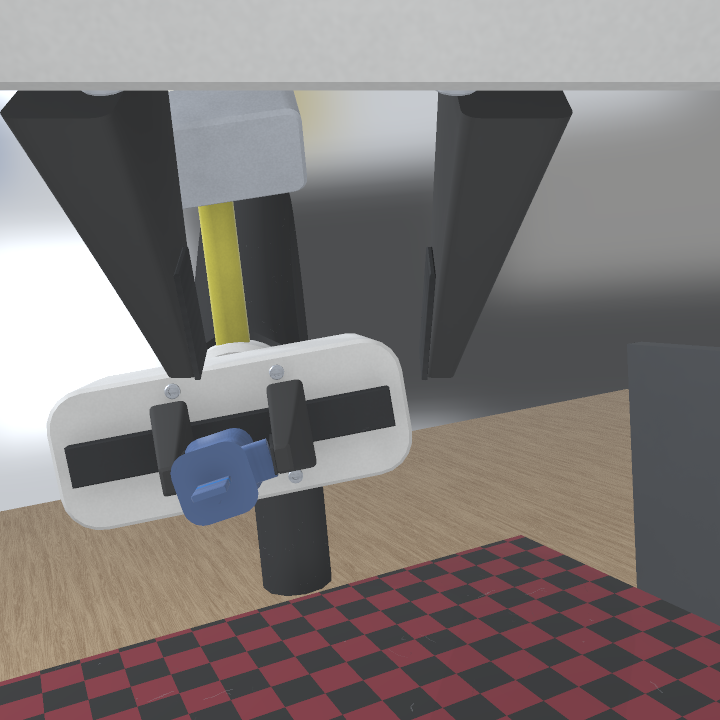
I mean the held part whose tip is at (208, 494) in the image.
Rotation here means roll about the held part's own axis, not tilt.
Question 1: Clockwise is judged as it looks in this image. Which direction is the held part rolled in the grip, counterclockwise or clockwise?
counterclockwise
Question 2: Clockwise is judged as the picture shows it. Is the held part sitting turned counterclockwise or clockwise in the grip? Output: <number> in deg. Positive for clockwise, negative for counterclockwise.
-8.0
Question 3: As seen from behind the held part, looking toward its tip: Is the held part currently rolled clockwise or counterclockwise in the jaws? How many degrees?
clockwise, 8.0°
